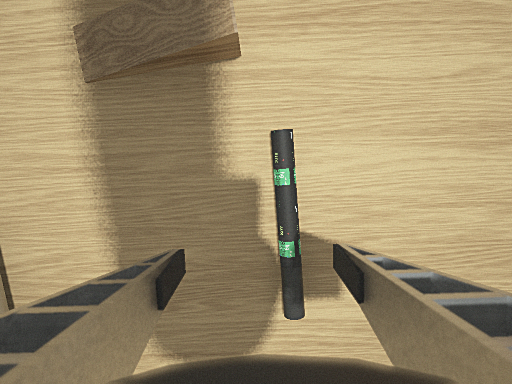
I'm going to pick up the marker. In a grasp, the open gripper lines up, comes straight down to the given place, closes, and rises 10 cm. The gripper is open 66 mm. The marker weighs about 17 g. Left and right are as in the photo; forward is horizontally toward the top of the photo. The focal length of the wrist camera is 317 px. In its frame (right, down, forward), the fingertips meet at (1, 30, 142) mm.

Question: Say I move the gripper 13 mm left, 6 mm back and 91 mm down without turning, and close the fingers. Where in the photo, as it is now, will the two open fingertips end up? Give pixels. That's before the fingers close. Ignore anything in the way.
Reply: (194, 227) and (284, 224)

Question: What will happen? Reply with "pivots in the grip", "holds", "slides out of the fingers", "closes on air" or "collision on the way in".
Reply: collision on the way in

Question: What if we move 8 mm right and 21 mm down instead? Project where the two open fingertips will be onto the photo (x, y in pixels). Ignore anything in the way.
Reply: (210, 247) and (339, 242)

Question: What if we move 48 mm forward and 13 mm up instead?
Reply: (175, 152) and (343, 146)

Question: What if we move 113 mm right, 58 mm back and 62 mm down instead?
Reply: (377, 314) and (476, 310)

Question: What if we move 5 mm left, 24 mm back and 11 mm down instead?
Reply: (180, 300) and (315, 296)
